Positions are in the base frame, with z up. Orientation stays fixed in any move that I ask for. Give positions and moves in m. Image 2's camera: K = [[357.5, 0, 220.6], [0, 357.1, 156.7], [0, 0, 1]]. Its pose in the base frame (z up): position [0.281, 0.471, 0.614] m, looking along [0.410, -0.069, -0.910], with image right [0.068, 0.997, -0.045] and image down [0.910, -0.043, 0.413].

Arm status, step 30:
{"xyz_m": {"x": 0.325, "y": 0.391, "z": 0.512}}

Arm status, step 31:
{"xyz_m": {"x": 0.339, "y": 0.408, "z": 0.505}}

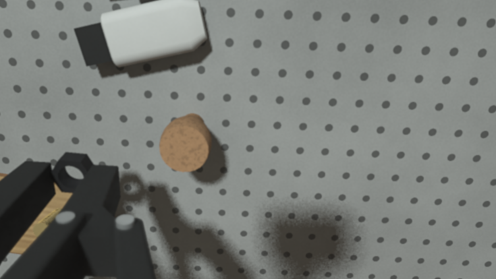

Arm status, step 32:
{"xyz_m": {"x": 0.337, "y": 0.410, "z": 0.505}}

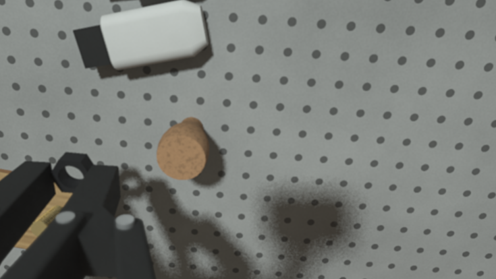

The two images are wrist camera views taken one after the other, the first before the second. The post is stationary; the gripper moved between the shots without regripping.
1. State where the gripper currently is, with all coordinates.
{"x": 0.337, "y": 0.410, "z": 0.505}
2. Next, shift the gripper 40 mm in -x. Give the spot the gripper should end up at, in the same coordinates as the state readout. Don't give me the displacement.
{"x": 0.297, "y": 0.410, "z": 0.505}
